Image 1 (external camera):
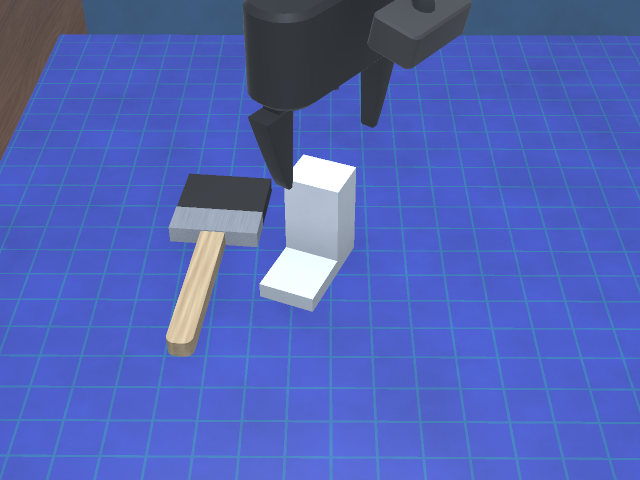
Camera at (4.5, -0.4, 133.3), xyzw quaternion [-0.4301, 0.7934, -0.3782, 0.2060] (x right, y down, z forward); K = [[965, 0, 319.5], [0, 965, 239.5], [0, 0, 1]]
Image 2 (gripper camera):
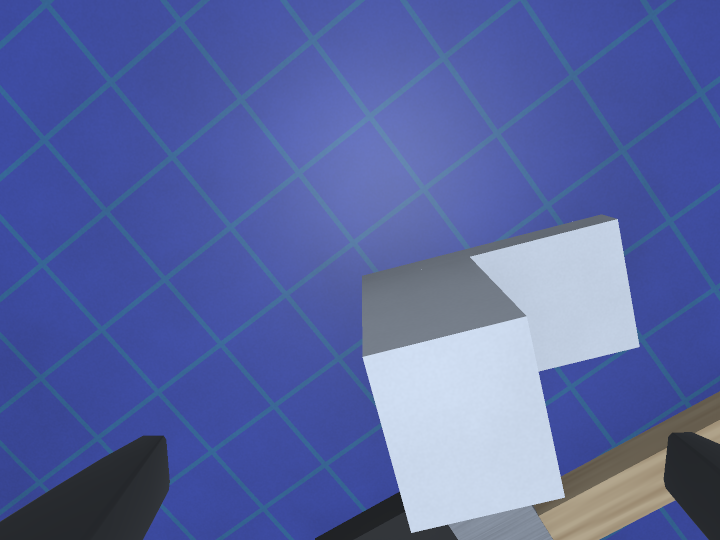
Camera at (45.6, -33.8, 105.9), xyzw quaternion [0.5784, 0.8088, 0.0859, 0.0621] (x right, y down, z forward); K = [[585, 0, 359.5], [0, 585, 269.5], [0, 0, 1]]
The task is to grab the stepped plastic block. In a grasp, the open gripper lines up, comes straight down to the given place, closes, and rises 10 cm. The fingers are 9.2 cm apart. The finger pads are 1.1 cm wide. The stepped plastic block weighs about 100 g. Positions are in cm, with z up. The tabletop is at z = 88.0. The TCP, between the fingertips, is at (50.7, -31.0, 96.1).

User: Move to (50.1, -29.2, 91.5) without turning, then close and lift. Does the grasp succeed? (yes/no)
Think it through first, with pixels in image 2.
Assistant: Open fingertips: (293, 371) and (646, 369)
Their height above the table: 3.5 cm
Way in: clear.
The fingers overlap it by 3.6 cm from their tips.
Width at the pads: 3.6 cm
Once gripped, the pads press on it about 15° from head-on.
Weight: about 100 g
Center of mass: (464, 350), 0.8 cm horizontally from the middle of where it's gripped
The pads can hold that.
Answer: yes

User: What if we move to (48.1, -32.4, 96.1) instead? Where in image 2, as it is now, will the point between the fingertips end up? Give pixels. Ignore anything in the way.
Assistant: (394, 309)

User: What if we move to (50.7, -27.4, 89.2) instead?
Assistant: (506, 374)
